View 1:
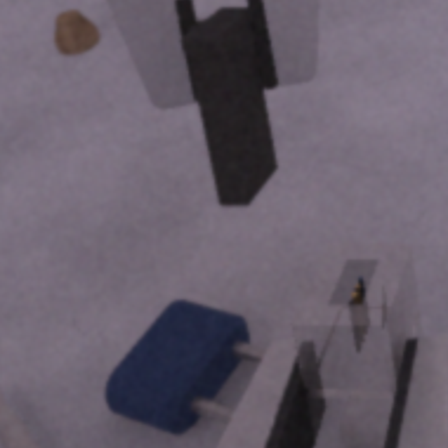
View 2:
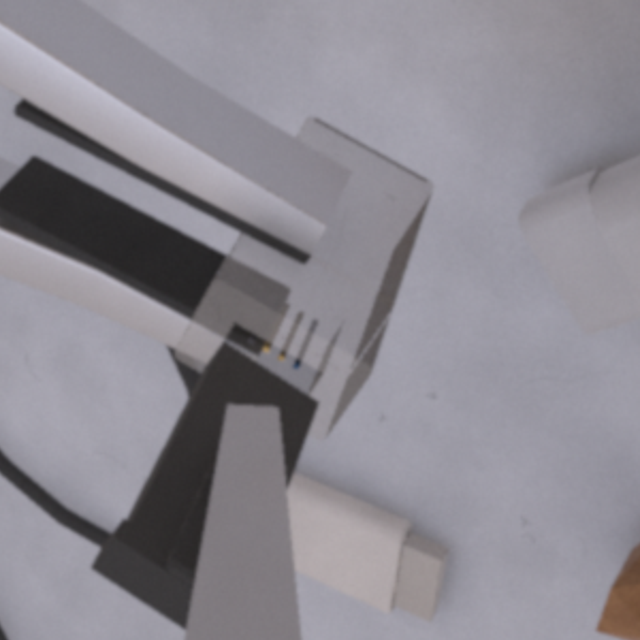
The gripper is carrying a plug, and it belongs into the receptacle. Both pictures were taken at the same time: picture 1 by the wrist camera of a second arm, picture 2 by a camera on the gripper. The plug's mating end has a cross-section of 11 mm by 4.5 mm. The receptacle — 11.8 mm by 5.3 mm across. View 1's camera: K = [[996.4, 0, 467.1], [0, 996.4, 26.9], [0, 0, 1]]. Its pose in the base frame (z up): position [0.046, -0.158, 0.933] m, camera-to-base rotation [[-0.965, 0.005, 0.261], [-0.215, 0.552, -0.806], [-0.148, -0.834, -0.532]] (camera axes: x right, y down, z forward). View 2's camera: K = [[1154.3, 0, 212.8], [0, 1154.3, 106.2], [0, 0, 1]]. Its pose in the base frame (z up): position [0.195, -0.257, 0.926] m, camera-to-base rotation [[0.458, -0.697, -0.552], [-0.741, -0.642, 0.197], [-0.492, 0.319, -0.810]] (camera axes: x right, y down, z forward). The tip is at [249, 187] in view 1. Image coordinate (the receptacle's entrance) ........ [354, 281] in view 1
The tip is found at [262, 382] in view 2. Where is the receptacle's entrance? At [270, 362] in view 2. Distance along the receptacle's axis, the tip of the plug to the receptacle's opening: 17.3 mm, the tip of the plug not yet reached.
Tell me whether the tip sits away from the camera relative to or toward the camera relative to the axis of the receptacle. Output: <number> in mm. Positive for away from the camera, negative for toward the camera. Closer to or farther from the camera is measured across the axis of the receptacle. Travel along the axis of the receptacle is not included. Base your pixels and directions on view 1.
4
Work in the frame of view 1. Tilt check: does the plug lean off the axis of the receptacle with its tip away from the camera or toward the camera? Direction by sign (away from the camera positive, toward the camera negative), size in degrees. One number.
0
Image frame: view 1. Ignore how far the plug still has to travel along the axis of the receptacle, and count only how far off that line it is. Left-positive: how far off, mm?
13 mm
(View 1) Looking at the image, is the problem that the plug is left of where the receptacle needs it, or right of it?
It's left of it.
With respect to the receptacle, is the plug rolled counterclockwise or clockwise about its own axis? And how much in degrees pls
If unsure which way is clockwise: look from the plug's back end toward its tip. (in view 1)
Clockwise, 4 deg
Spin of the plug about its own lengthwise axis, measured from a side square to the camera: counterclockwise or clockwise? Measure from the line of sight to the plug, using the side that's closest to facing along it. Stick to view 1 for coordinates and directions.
Clockwise
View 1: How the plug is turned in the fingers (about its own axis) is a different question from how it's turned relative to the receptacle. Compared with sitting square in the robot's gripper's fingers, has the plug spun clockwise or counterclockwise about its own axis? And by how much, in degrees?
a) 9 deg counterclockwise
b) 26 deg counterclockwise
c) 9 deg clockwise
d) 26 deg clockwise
d
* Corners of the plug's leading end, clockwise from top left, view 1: [251, 169], [278, 169], [248, 207], [219, 207]
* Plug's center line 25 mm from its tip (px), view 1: [219, 29]
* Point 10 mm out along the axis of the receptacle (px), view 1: [344, 225]
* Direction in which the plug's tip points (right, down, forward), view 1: [0.09, 0.93, 0.35]
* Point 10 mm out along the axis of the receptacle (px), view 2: [243, 419]
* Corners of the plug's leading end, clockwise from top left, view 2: [224, 338], [320, 400], [298, 426], [205, 365]
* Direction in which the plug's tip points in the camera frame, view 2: [0.32, -0.45, 0.83]
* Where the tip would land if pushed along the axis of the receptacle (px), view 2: [307, 282]
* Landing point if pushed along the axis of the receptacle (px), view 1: [270, 286]
